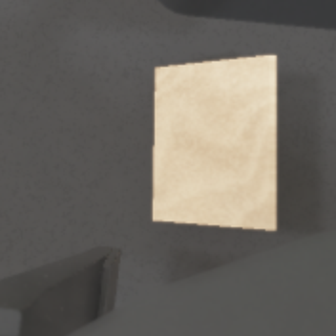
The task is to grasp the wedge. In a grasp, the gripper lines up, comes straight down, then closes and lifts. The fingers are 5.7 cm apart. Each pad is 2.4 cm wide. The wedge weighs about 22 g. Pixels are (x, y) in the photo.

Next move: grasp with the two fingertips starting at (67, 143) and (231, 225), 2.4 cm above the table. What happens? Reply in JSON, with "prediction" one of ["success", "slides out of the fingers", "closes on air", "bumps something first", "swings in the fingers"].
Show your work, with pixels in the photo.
Way in: a finger hits the wedge at (269, 201).
Answer: {"prediction": "bumps something first"}
